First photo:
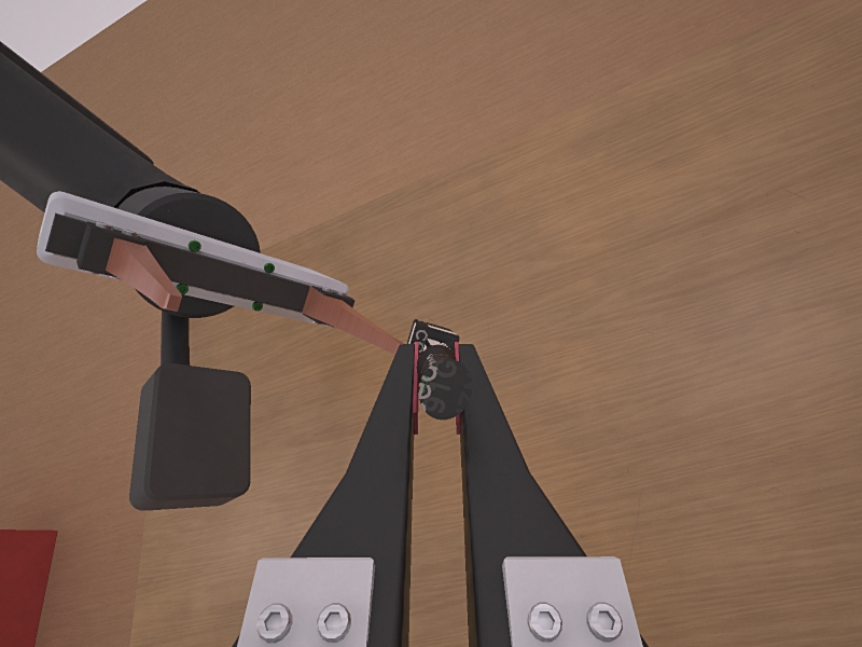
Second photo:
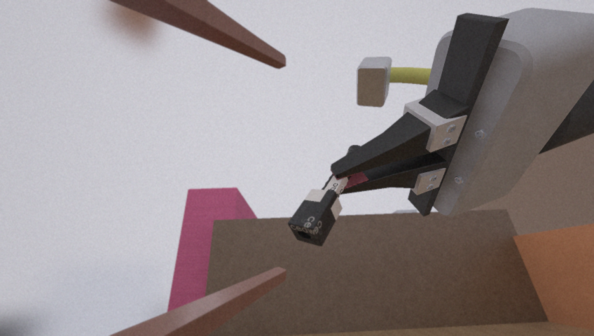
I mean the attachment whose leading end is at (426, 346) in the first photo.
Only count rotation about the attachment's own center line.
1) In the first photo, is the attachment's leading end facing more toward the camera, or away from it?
Away
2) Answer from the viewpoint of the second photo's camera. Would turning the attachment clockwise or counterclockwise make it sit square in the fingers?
Clockwise
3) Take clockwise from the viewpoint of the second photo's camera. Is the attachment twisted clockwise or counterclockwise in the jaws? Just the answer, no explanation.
Counterclockwise
